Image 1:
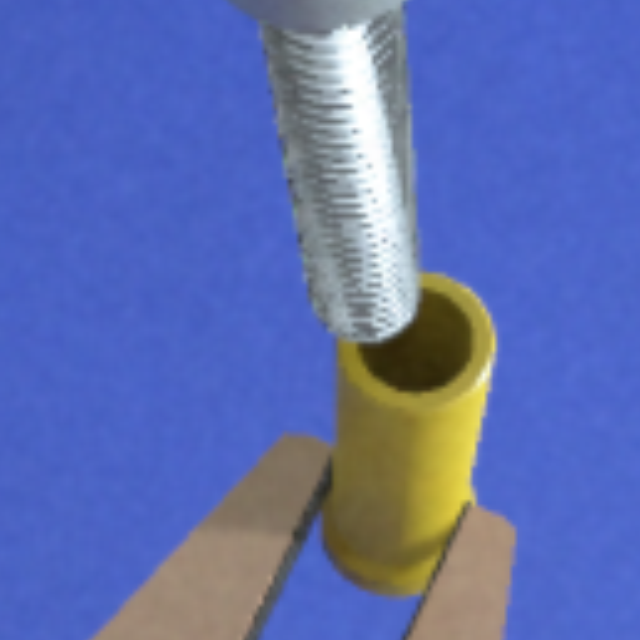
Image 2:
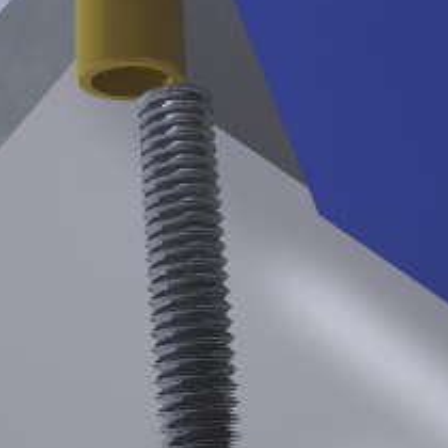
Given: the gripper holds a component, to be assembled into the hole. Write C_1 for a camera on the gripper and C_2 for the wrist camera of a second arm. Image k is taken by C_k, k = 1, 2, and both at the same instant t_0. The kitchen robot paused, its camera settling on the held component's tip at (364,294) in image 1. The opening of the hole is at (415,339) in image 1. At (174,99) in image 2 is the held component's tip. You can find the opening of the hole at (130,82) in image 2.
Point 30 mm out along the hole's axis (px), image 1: (435,157)
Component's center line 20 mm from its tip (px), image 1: (352,188)
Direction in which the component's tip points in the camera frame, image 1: [0.08, 0.25, 0.96]
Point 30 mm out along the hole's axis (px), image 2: (133,317)
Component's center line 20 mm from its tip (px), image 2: (185,248)
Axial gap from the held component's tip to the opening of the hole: 1.8 mm
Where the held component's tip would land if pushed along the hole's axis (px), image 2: (173,86)
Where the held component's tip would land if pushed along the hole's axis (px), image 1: (364,303)

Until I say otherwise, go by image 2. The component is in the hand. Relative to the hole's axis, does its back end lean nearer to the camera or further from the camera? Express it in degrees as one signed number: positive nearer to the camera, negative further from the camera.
5

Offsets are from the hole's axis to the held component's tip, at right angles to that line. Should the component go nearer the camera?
Yes

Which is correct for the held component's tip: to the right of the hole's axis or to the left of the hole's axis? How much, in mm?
5.5 mm right
